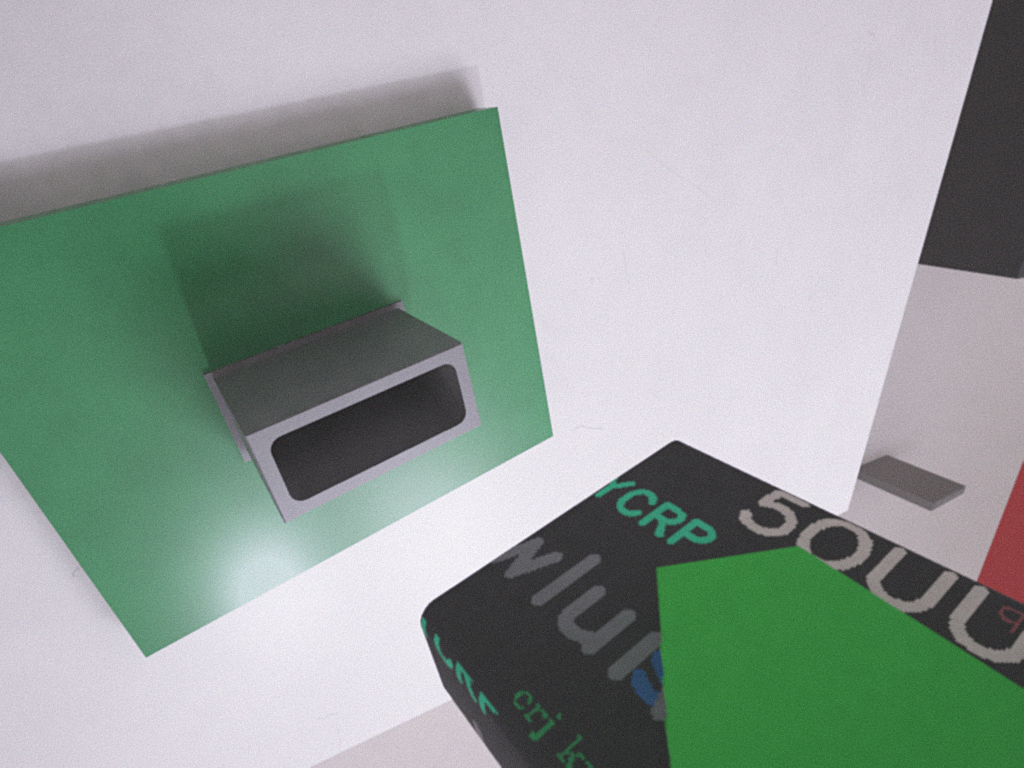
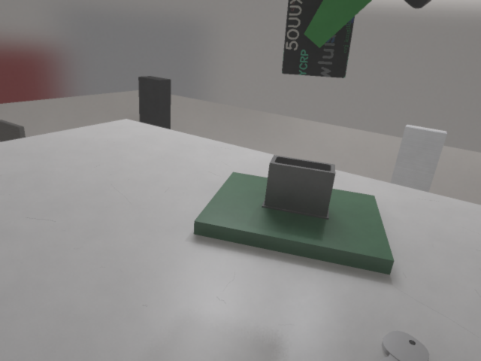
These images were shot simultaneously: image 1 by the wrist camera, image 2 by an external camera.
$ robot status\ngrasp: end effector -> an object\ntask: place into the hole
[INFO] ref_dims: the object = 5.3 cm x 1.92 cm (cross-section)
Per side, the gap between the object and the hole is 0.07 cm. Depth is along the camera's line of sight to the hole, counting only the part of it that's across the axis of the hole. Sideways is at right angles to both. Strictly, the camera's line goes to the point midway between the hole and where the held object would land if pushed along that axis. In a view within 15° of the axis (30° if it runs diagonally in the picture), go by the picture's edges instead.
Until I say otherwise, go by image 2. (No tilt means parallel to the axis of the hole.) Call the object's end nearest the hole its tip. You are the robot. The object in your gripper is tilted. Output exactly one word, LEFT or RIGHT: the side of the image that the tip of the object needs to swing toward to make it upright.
LEFT

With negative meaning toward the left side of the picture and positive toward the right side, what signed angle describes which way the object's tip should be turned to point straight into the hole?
-2°

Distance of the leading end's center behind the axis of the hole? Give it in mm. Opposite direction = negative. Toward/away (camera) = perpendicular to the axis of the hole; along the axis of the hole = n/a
-12

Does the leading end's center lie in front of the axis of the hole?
yes

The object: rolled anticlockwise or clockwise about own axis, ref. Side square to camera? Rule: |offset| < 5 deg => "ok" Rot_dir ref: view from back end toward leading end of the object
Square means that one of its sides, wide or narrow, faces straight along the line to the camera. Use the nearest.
ok

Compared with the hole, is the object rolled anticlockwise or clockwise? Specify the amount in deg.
0 deg
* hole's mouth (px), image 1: (377,430)
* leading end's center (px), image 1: (570,554)
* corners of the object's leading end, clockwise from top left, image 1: (418,608), (676,437), (680,515), (448,689)
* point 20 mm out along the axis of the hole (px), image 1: (407,459)
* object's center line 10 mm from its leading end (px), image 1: (614,589)
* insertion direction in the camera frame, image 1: [-0.55, -0.32, 0.77]
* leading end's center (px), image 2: (313,75)
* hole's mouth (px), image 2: (302,163)
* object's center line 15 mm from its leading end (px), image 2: (315,56)
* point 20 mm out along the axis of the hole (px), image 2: (306,144)
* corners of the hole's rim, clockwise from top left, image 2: (277,156), (331,164), (331,171), (274,162)
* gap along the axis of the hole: 84 mm
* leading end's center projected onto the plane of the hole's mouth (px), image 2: (298,166)
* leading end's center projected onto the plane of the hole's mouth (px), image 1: (375,387)
